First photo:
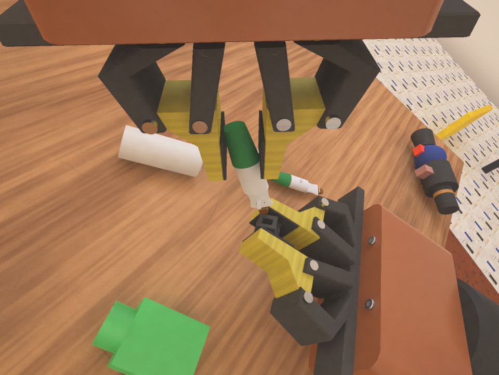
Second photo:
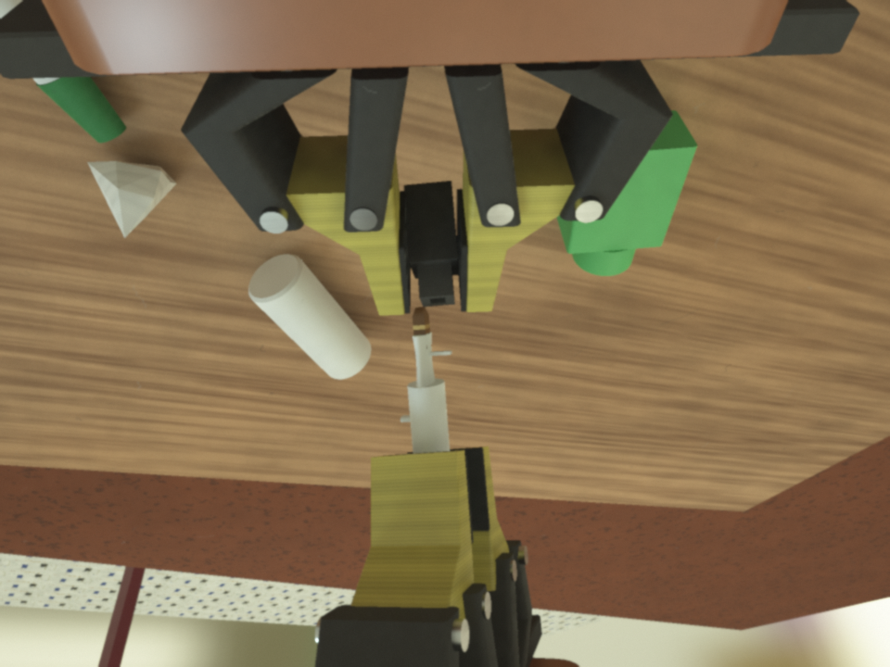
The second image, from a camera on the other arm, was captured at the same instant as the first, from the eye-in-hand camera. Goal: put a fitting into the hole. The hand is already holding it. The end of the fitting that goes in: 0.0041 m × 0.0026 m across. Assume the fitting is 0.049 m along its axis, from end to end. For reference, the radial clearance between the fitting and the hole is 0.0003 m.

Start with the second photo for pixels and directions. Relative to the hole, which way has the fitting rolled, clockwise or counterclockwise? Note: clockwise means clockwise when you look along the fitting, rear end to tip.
counterclockwise

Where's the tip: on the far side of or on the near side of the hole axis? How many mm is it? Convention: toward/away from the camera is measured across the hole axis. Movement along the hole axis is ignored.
2.3 mm to the far side

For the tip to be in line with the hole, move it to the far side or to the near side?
near side

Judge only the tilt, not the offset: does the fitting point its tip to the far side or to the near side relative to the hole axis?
near side

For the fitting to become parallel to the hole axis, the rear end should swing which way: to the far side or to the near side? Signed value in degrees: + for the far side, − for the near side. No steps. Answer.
-15

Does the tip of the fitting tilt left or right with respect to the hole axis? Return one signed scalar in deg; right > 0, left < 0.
0

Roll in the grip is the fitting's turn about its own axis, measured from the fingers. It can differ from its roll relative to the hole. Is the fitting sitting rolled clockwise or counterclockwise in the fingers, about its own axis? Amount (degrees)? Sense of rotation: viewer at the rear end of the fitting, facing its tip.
5° clockwise

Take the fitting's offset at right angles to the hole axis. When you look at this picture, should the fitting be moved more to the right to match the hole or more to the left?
right

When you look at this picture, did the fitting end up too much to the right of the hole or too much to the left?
left
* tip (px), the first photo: [264, 212]
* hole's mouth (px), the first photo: [267, 221]
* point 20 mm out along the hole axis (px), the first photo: [269, 192]
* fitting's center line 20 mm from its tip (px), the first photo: [254, 182]
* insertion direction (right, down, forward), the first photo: [0.01, 0.66, 0.75]
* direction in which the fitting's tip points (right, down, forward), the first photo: [0.26, 0.69, 0.68]
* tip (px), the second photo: [420, 306]
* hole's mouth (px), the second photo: [437, 301]
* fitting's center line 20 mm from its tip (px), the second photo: [427, 399]
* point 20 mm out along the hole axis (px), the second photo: [444, 397]
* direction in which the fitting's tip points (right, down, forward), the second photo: [-0.08, -0.99, -0.08]
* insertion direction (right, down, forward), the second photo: [-0.07, -0.98, 0.18]
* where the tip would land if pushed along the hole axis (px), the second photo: [419, 305]
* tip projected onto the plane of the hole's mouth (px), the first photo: [264, 213]
